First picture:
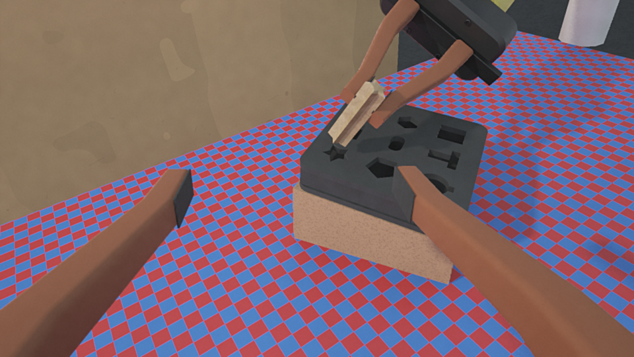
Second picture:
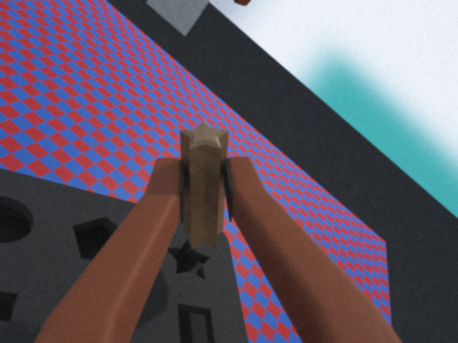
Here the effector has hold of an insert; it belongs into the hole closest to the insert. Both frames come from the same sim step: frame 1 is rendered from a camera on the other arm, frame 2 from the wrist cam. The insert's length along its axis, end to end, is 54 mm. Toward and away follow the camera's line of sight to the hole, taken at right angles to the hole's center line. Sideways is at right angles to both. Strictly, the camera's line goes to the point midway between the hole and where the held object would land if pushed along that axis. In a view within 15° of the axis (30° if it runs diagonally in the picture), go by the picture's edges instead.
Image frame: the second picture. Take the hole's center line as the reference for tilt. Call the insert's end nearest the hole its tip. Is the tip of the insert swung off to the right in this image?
Yes.
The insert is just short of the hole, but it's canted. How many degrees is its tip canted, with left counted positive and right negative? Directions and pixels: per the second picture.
-21°
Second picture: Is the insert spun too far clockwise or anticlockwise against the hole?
clockwise
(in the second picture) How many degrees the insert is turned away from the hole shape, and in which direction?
4° clockwise
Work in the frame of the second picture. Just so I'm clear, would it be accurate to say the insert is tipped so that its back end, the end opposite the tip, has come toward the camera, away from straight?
Yes
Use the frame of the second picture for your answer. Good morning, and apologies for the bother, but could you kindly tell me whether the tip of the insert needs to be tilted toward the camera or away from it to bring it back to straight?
Toward
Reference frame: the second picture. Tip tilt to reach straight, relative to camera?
16° toward the camera.
